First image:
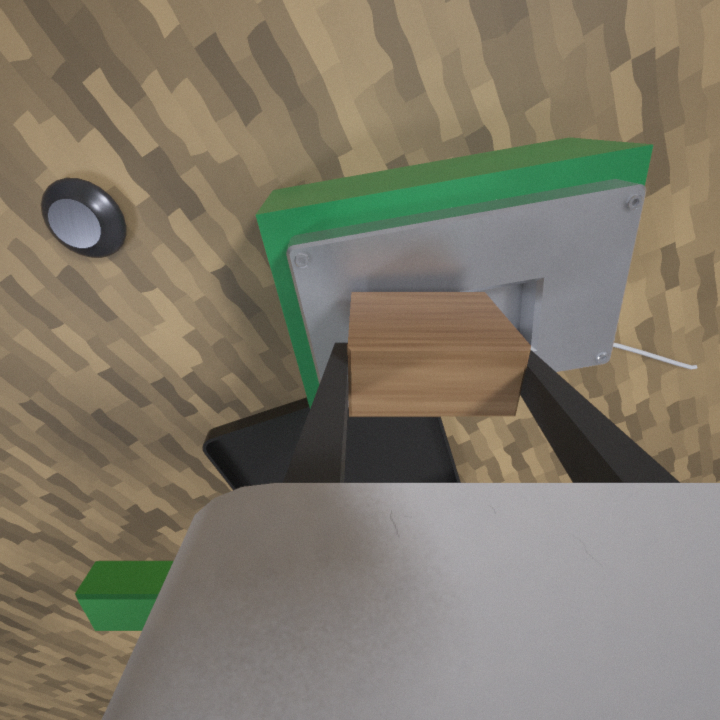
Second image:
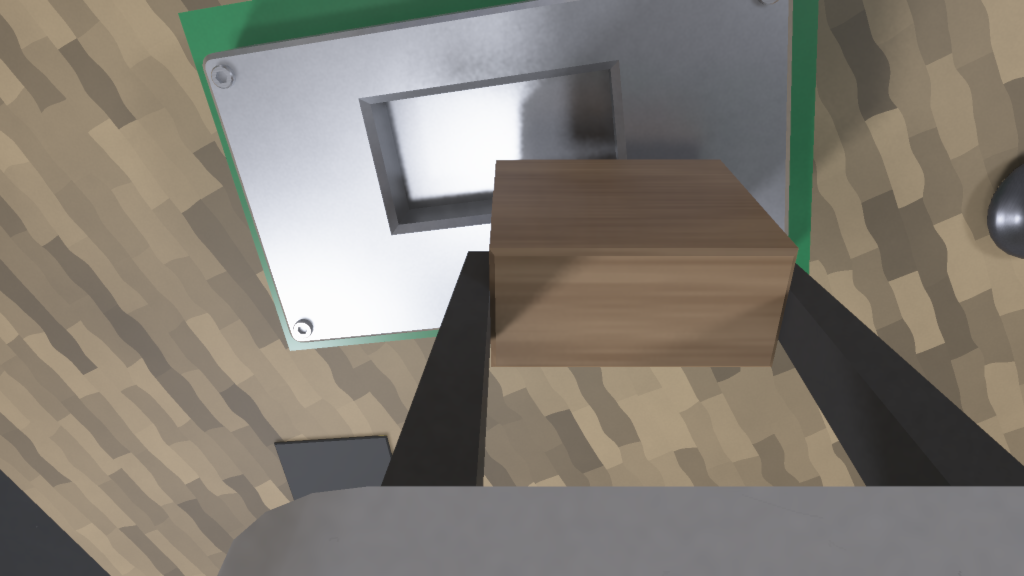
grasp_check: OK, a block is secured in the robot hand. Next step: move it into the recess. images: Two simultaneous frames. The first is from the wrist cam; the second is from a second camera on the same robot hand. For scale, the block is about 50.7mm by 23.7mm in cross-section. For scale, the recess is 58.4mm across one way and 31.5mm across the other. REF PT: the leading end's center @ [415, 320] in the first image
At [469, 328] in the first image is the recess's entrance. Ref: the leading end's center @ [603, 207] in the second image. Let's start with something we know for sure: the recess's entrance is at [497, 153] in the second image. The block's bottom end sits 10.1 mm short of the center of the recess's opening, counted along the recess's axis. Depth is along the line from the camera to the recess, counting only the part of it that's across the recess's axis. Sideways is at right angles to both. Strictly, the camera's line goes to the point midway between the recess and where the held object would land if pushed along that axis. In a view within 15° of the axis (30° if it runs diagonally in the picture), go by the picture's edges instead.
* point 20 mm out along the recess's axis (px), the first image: [484, 351]
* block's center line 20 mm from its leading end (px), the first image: [422, 341]
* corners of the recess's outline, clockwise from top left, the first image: [399, 306], [539, 282], [533, 347], [406, 369]
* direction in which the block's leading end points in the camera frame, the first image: [0.00, -0.48, 0.88]
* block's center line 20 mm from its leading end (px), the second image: [615, 242]
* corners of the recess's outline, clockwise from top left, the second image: [368, 105], [611, 70], [622, 200], [396, 227]
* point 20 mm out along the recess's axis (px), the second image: [487, 175]
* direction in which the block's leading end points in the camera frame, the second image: [0.00, -0.48, 0.88]
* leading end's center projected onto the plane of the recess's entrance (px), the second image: [602, 194]
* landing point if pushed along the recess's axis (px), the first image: [411, 309]
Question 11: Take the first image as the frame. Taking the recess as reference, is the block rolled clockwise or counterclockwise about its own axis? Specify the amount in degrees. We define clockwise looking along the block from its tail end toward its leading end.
9° clockwise
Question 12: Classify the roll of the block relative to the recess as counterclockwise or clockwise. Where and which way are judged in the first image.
clockwise
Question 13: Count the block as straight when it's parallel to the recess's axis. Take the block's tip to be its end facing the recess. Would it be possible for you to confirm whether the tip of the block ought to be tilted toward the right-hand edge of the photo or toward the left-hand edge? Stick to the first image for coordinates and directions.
It ought to be tilted toward the left-hand edge.
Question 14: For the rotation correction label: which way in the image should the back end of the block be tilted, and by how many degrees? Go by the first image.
Right, 2°
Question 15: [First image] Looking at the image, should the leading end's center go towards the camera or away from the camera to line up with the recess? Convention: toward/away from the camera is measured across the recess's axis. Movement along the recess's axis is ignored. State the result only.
away
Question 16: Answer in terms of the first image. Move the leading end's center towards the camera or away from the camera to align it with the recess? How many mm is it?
22.1 mm away
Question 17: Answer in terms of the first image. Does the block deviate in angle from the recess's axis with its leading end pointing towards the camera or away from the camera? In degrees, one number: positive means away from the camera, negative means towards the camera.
+5
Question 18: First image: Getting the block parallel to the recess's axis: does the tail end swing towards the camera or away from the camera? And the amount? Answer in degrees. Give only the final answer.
5° away
